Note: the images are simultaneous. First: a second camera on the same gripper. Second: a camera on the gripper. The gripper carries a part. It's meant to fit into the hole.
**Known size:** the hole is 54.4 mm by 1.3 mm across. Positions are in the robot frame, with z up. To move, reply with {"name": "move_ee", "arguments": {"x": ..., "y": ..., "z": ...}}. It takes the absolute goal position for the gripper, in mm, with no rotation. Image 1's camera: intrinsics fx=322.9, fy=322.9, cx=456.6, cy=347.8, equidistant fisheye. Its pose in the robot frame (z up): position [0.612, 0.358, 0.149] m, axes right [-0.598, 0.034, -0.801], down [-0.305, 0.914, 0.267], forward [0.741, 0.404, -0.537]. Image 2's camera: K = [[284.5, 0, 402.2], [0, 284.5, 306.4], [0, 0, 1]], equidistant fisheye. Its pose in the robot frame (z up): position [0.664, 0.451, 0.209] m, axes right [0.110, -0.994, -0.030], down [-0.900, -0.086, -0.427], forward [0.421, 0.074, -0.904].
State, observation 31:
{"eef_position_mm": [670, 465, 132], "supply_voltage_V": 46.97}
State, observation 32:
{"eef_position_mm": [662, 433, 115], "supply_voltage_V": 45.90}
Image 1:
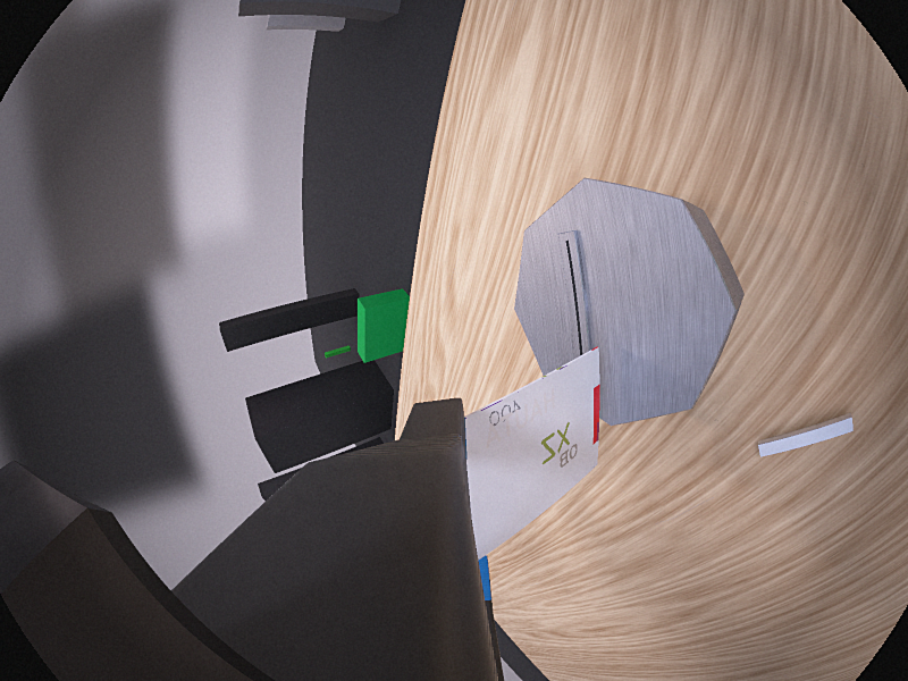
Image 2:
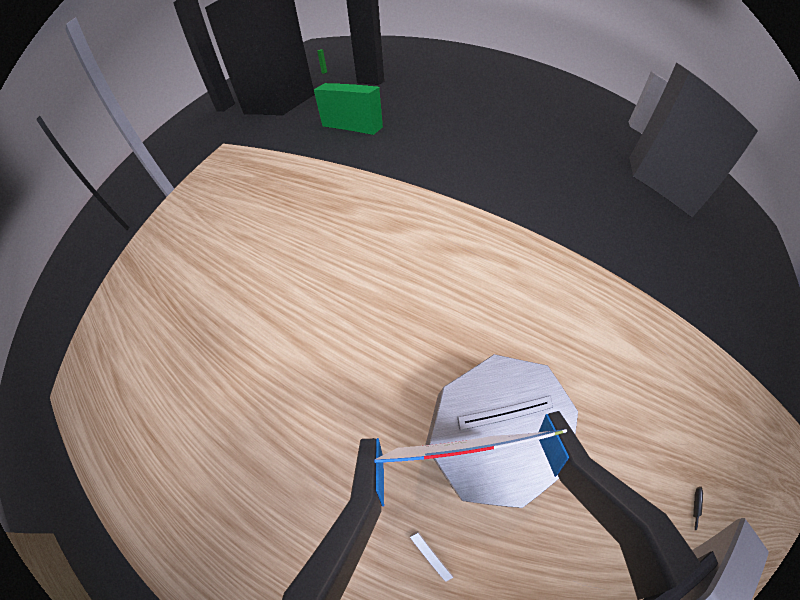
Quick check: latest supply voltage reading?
45.90 V

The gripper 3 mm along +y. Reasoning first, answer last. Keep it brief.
Now at [662, 433, 115]
Move by [0, 3, 0]
x: 662 + 0 = 662
y: 433 + 3 = 436
z: 115 + 0 = 115
So: {"name": "move_ee", "arguments": {"x": 662, "y": 436, "z": 115}}

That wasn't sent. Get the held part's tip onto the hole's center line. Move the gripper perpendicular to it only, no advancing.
{"name": "move_ee", "arguments": {"x": 682, "y": 396, "z": 115}}

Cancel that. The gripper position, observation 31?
[670, 465, 132]
